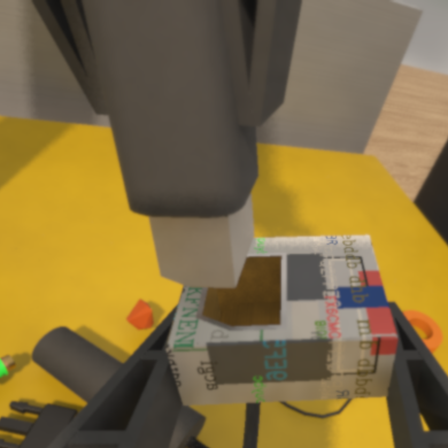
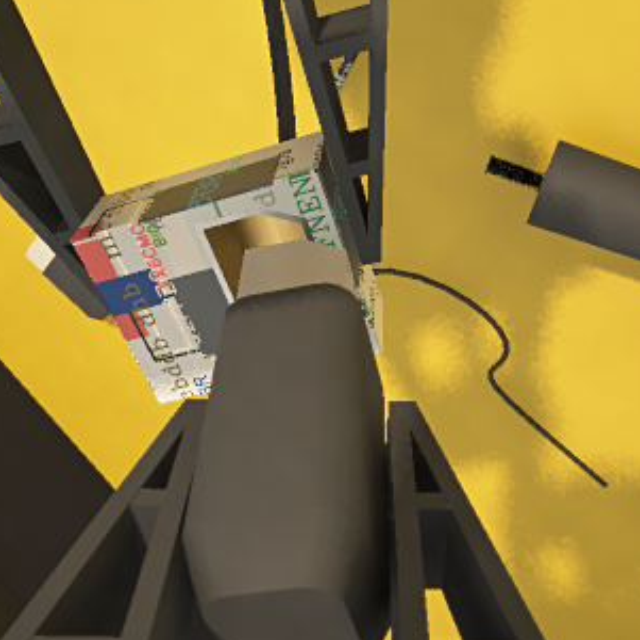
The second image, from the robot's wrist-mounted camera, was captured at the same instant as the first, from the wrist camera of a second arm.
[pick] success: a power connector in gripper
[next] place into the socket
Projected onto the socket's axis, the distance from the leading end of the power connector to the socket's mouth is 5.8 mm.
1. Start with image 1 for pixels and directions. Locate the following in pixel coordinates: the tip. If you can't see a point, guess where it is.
[209, 259]
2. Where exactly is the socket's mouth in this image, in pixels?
[244, 288]
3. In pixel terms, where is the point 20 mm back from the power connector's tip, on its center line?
[195, 149]
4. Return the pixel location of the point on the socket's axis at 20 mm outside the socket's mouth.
[232, 193]
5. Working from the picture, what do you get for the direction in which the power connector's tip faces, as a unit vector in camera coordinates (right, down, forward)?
[-0.01, 0.86, 0.51]
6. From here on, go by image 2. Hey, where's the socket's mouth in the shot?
[272, 277]
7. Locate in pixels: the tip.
[310, 296]
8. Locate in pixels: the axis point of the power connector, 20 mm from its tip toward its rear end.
[304, 396]
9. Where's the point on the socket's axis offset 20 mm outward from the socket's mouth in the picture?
[254, 353]
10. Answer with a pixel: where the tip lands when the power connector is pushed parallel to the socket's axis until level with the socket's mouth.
[313, 276]
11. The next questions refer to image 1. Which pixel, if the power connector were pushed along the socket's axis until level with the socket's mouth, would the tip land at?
[214, 283]
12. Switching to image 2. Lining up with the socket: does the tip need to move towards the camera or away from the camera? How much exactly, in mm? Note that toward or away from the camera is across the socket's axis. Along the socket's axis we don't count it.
1.4 mm away
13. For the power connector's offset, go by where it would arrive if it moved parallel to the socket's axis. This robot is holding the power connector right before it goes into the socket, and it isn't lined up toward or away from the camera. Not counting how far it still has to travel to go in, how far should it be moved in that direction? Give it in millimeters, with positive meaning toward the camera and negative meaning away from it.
-1.4 mm
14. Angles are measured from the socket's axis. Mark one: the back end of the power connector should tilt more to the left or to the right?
left
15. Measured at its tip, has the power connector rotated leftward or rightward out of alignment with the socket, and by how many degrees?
Leftward, 3°
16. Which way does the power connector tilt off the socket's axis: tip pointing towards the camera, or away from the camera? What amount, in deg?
7° towards
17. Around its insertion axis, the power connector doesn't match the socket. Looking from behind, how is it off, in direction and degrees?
Clockwise by 5°
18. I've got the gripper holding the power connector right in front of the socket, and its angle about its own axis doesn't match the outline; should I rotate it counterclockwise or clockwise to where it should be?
Rotate it 5° counterclockwise.
